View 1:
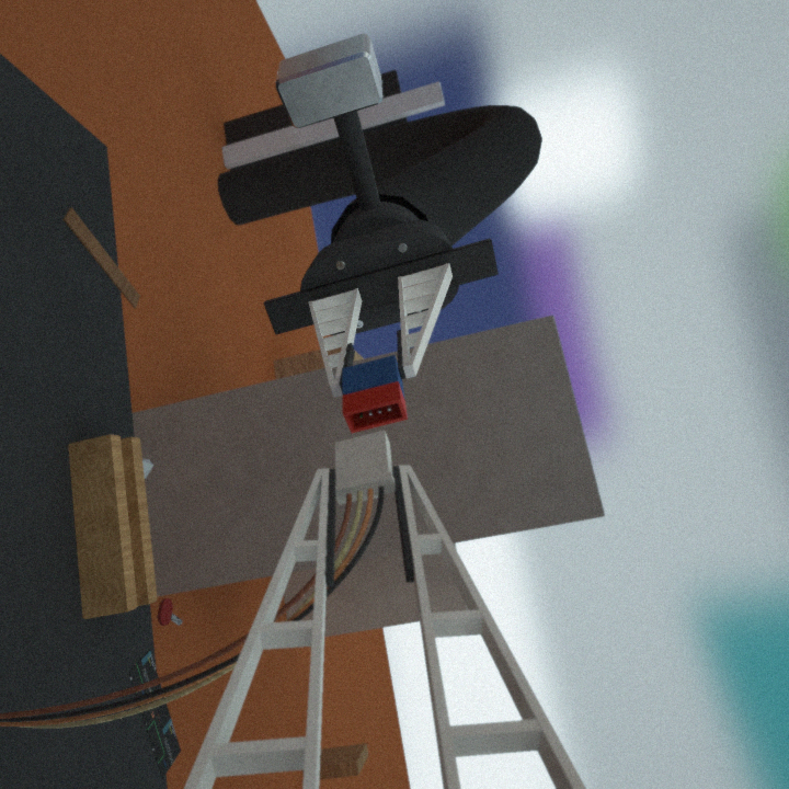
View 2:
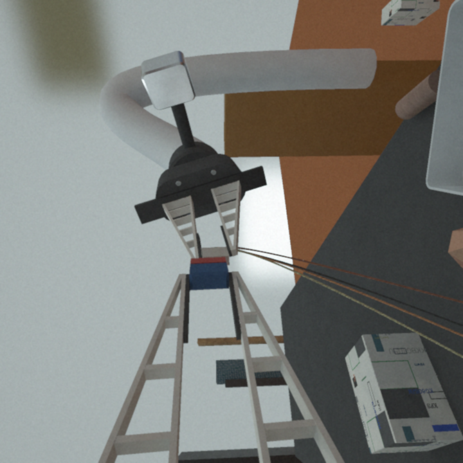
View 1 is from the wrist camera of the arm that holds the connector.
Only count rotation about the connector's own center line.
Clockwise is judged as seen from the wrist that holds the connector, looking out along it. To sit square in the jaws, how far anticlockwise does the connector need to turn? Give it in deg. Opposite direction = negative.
-16
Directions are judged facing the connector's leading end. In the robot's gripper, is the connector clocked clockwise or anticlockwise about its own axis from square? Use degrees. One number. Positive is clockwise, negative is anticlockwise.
16
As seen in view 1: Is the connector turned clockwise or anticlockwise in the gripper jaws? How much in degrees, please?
16 deg anticlockwise
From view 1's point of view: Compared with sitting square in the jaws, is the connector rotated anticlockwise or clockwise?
Anticlockwise
